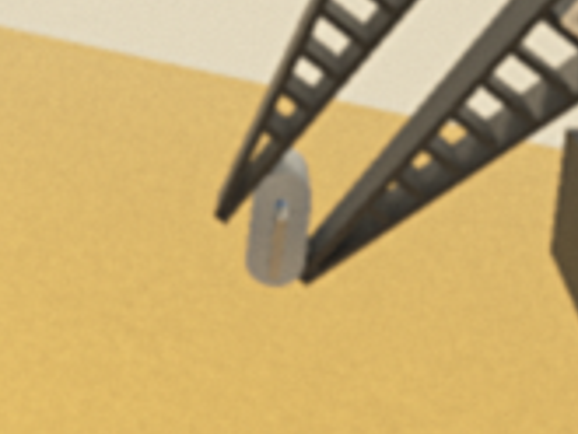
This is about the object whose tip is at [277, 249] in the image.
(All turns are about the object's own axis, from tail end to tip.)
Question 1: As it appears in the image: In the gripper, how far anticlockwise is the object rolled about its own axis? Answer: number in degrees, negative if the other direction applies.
32

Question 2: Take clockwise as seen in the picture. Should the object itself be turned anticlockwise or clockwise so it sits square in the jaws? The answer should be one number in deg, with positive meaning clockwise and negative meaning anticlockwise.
32

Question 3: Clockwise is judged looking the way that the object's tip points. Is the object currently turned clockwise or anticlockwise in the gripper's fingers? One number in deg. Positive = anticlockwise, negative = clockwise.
-32
